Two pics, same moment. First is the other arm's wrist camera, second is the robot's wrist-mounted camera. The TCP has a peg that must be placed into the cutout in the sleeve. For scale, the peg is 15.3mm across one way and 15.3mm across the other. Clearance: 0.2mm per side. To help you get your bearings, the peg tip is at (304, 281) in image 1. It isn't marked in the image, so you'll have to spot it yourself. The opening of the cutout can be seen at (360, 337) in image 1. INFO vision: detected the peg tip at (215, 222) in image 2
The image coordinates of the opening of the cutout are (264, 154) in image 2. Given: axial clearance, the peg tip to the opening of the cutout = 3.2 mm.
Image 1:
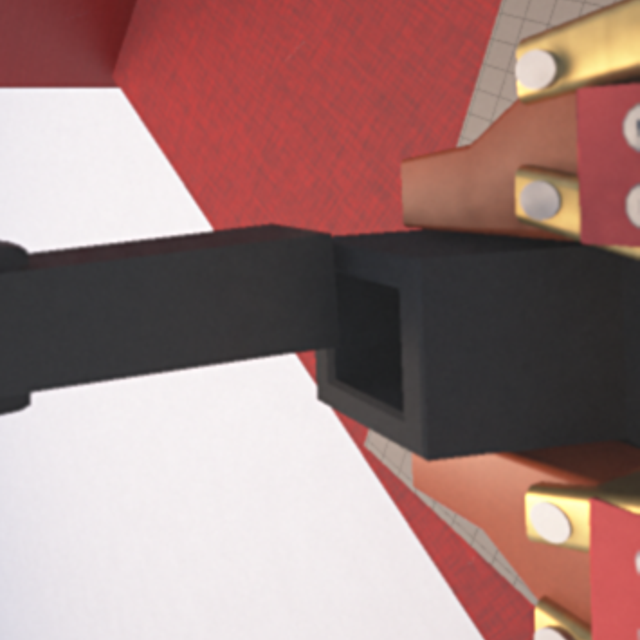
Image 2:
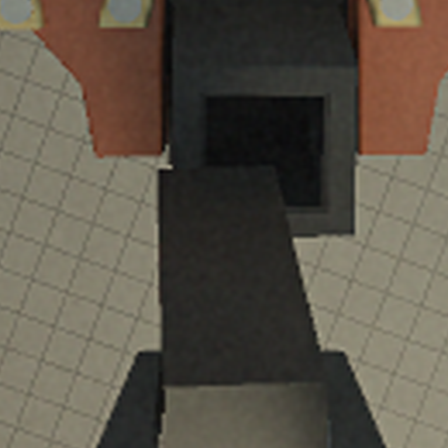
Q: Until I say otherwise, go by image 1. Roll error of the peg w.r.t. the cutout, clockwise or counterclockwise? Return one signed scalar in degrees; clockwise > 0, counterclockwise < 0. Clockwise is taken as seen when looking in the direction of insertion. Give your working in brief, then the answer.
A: Across its tip, its midline runs from (300, 227) to (308, 334)
Matched to the cutout, that would run from (300, 227) to (308, 334)
So it's rolled about 0°
Final answer: 0
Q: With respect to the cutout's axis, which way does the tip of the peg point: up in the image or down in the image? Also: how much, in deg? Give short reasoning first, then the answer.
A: Tip at (304, 281)
30 mm back along its center line: (103, 308)
If it were straight, that would be at (101, 297)
The difference has a component of 10.7 px down in the image
At about 7.43 px/mm, that's 10.7 / 7.43 = 1.4 mm
Its tail end leans asin(1.4 / 30) = 3° that way, so its tip points up in the image
Final answer: 3° up
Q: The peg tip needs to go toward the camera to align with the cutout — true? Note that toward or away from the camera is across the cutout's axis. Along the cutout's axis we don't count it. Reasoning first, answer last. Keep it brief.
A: Image 1: tip at (304, 281), cutout at (360, 337)
Image 2: tip at (215, 222), cutout at (264, 154)
Let g be the gap along the axis, d the offset away from image 1's camera, and s the offset downward in image 1
s ≈ -8.2 mm
In image 1 it looks 5.9 mm out along the axis: 0.85 g + 0.52 d + 0.02 s = 5.9
In image 2 it looks 8.1 mm out along the axis: 0.38 g + 0.92 d - 0.12 s = 8.1
Solving: g = 3.2 mm, d = 6.4 mm
Final answer: Yes
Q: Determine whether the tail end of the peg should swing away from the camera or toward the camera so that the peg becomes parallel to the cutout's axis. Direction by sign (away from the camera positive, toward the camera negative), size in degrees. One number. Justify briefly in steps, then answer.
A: If it were straight, the peg would be seen about 61° from end-on
It's seen about 60° from end-on
Its tail end leans 61 - 60 = 1° toward the camera, so its tip points away from the camera
Final answer: 1
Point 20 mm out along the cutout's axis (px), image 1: (219, 350)
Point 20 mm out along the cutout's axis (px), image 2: (271, 218)
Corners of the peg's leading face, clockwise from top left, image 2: (156, 169), (274, 165), (273, 274), (158, 277)
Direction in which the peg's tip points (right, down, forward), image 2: [-0.07, -0.23, 0.97]
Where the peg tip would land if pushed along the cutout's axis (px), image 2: (215, 212)
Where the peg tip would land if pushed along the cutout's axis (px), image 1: (325, 279)
